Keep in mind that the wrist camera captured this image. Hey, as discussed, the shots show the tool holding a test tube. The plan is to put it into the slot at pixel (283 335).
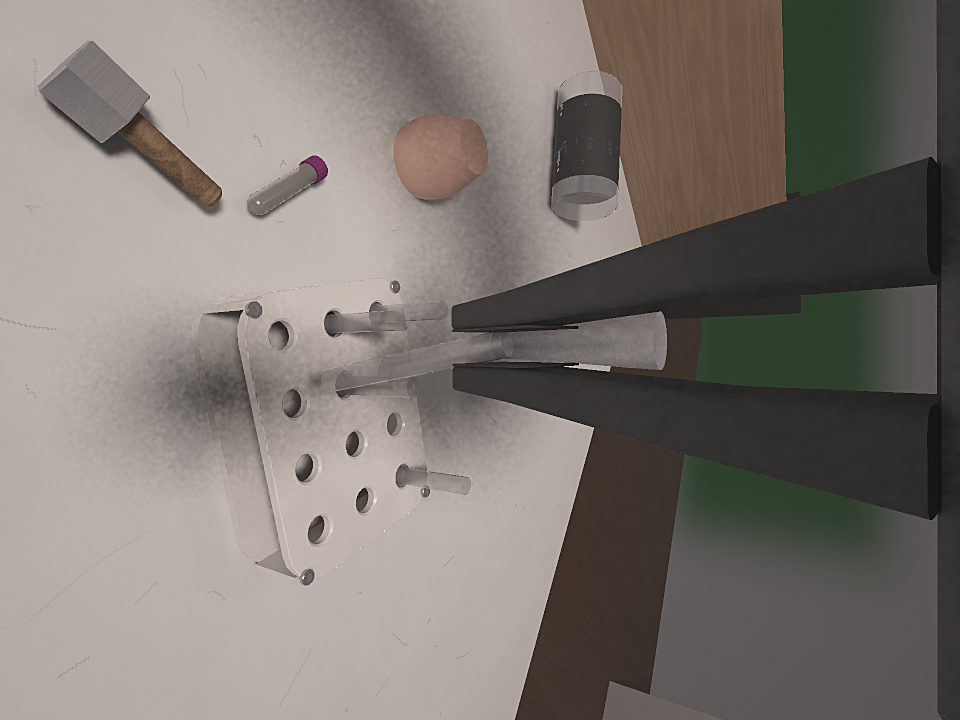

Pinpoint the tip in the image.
[328, 380]
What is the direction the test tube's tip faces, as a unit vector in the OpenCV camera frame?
[-0.87, 0.18, 0.46]
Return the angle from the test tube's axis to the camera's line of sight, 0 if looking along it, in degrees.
47°
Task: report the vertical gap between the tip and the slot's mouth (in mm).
31.7 mm
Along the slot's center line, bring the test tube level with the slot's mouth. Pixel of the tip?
[270, 379]
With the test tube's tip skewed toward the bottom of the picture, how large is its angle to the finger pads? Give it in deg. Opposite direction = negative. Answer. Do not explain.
10
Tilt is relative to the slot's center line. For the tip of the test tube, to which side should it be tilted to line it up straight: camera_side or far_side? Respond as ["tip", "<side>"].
["tip", "far_side"]
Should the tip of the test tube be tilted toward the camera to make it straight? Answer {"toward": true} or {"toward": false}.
{"toward": false}
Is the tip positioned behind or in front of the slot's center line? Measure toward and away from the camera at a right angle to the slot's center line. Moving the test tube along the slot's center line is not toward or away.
In front
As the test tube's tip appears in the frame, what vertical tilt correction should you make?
Tip tilted up
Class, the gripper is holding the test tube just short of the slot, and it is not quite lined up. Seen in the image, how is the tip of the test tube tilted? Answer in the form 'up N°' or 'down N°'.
down 10°
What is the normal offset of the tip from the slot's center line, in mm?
17.8 mm
